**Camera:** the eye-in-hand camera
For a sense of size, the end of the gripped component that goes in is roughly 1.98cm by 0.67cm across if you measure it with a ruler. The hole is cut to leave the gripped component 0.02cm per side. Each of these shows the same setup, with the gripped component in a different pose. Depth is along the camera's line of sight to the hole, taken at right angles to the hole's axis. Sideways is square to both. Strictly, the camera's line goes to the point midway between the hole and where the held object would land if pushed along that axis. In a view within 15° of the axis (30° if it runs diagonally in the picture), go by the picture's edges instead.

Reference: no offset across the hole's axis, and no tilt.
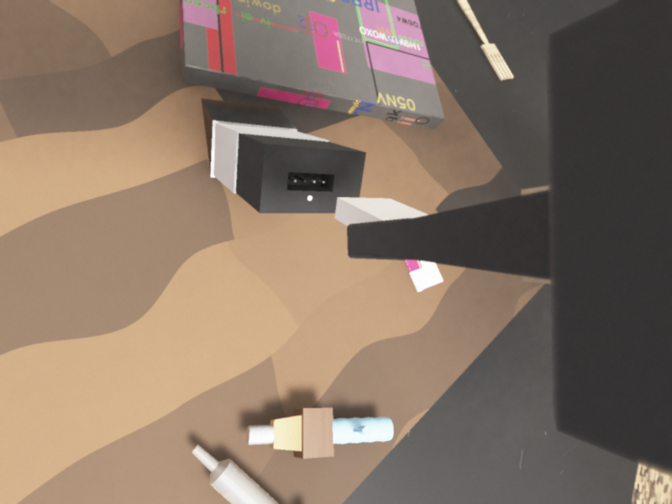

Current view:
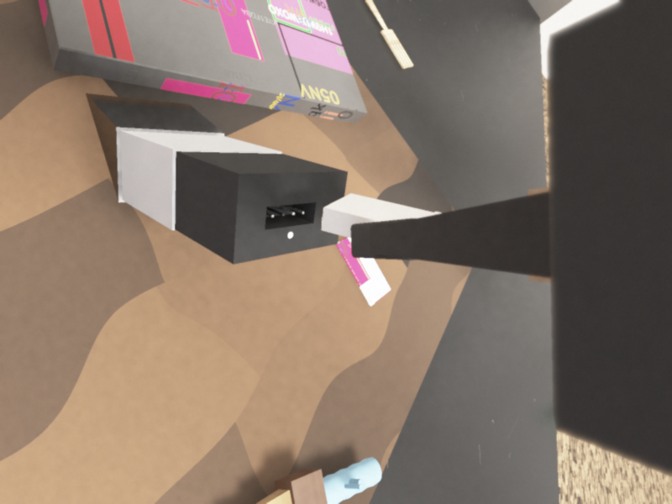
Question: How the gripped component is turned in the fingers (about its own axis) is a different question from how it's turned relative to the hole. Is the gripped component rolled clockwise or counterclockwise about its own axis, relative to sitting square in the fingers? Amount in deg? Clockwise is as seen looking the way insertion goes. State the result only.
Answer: Counterclockwise, 3 degrees
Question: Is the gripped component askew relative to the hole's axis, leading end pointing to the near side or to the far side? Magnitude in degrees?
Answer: Near side, 19 degrees
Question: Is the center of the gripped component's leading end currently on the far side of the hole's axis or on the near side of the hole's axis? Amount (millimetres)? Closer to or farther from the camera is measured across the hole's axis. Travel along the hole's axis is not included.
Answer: Far side, 2.6 mm
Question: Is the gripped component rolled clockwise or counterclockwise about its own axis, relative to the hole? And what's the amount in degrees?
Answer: Counterclockwise, 4 degrees
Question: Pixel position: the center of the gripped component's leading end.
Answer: (336, 210)
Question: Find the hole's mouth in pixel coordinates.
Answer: (291, 215)

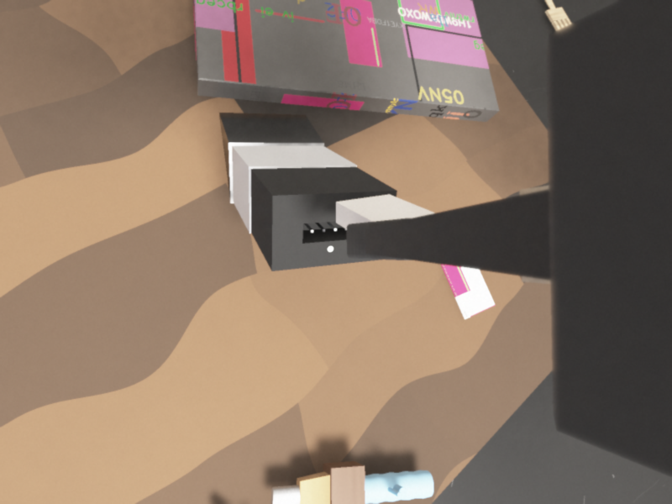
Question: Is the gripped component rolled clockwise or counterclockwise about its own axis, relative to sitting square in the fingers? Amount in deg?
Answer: Counterclockwise, 8 degrees
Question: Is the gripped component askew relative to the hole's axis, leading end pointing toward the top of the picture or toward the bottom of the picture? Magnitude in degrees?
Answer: Down, 3 degrees
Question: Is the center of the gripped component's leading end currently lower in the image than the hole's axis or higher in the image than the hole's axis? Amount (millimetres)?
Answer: Higher, 9.9 mm
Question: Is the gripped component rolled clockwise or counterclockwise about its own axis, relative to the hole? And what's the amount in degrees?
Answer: Counterclockwise, 3 degrees
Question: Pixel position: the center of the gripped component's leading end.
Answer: (362, 207)
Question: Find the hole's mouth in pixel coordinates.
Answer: (331, 231)

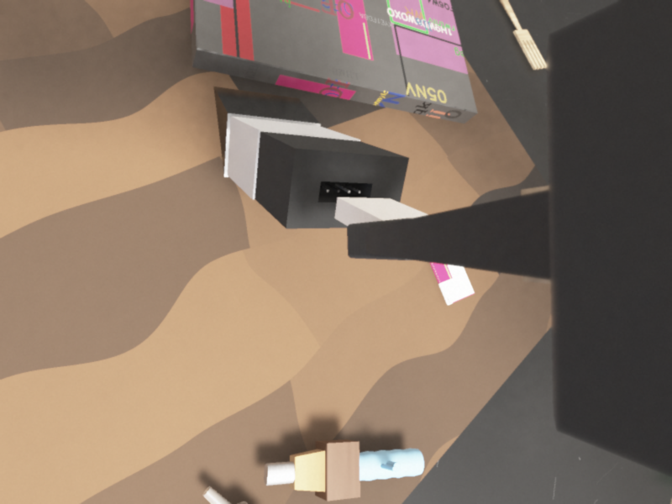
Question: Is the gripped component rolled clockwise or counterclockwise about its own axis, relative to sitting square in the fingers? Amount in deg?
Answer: 0 degrees
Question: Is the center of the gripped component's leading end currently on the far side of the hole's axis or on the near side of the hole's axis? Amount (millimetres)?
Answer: Far side, 0.9 mm
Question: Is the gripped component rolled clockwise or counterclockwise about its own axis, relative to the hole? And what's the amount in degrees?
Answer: 0 degrees
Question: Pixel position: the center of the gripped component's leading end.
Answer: (362, 207)
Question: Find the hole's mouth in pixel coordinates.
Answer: (345, 192)

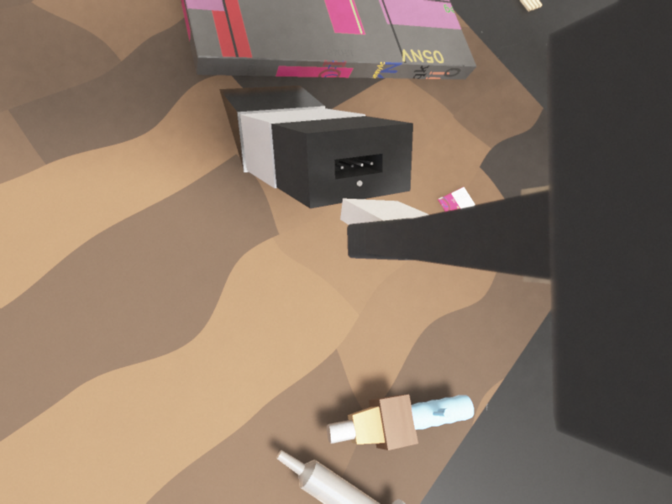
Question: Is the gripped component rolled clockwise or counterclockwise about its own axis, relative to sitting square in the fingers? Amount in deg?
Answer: 0 degrees
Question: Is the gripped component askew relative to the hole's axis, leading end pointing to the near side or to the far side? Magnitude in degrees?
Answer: Far side, 5 degrees
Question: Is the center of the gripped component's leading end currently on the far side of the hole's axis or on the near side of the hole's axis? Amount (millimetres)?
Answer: Near side, 3.7 mm
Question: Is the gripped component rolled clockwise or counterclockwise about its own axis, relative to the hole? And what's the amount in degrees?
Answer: Clockwise, 10 degrees
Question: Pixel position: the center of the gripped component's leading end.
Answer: (368, 209)
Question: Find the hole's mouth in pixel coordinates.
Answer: (359, 166)

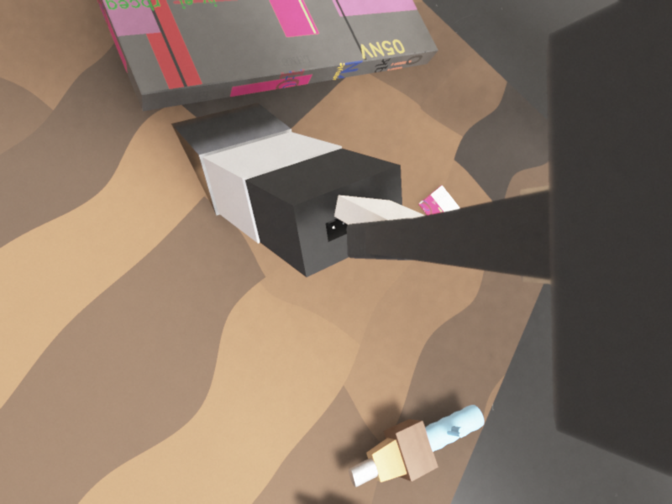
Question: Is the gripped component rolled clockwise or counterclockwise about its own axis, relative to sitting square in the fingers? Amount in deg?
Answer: Clockwise, 4 degrees
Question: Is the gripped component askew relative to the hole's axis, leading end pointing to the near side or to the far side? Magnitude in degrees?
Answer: Far side, 8 degrees
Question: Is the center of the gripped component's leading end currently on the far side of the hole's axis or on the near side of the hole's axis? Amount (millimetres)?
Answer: Near side, 4.1 mm
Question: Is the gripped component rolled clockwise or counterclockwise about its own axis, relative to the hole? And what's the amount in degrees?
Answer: Clockwise, 22 degrees
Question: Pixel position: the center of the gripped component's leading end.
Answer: (362, 207)
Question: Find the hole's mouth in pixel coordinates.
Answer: (351, 222)

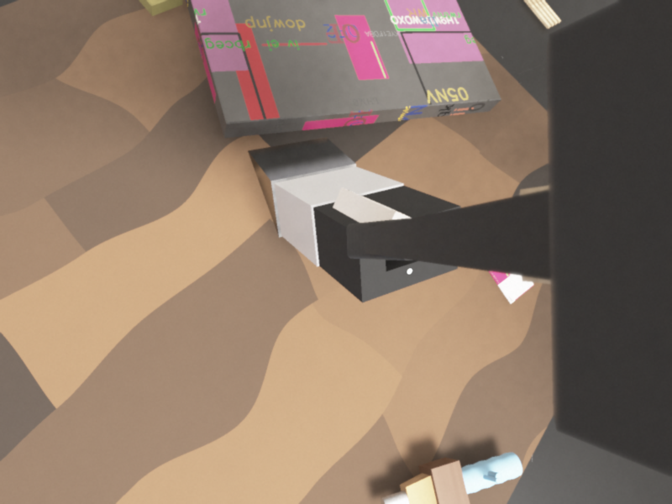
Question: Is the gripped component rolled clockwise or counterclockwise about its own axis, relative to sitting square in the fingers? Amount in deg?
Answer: Clockwise, 18 degrees
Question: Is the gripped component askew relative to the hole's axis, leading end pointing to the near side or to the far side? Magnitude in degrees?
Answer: Near side, 1 degree
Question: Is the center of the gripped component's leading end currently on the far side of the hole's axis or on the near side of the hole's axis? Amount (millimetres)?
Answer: Near side, 29.3 mm
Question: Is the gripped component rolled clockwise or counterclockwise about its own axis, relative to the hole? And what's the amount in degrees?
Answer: Clockwise, 31 degrees
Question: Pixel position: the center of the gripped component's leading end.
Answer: (360, 206)
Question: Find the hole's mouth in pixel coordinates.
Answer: (409, 255)

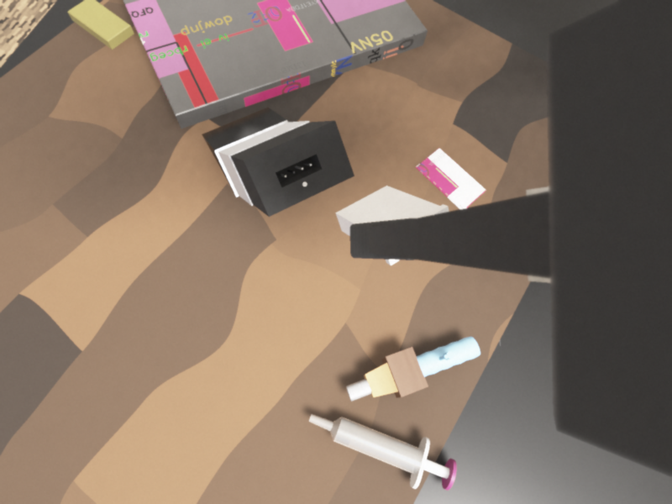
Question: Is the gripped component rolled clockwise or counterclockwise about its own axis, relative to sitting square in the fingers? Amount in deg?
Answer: Counterclockwise, 28 degrees
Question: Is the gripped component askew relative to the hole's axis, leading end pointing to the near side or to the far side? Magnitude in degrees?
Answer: Near side, 7 degrees
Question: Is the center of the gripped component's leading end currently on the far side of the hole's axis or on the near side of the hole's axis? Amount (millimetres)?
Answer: Far side, 5.5 mm
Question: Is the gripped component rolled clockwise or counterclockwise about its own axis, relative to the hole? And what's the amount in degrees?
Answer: Counterclockwise, 1 degree
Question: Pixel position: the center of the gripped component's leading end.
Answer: (364, 207)
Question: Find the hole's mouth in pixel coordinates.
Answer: (299, 170)
